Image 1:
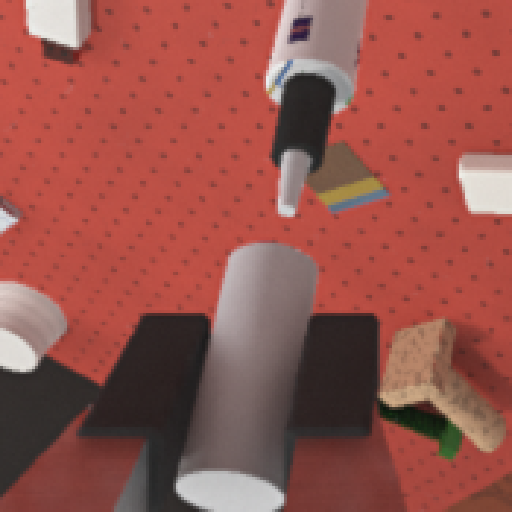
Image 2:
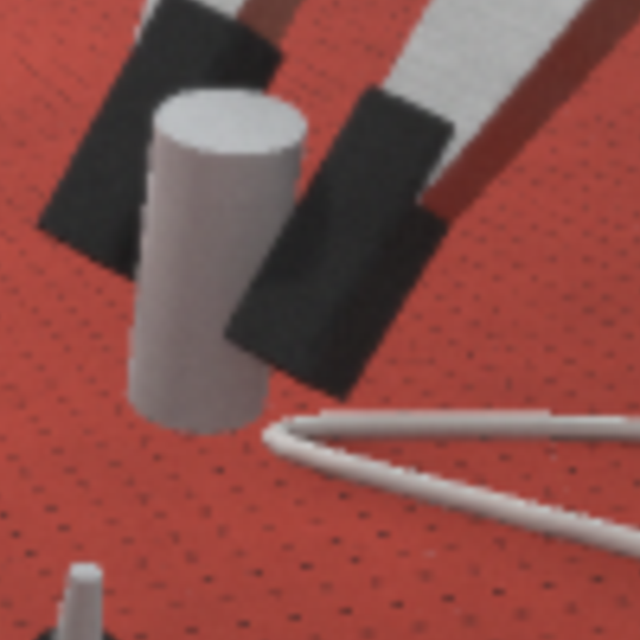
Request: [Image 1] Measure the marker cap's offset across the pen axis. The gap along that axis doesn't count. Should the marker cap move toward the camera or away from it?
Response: away
